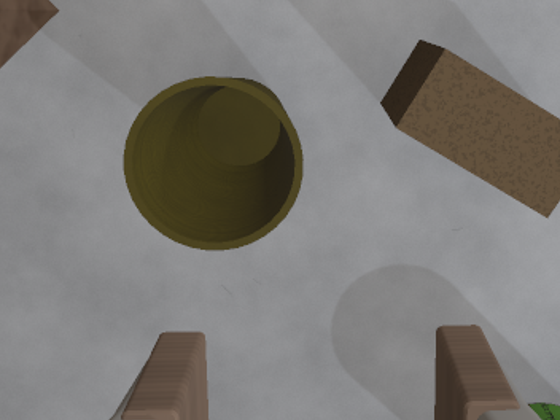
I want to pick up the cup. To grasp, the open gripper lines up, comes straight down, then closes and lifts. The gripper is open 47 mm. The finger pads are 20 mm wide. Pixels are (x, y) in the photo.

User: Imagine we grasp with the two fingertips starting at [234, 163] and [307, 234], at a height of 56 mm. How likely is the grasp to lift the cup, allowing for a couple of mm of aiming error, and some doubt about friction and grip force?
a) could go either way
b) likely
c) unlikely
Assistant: b
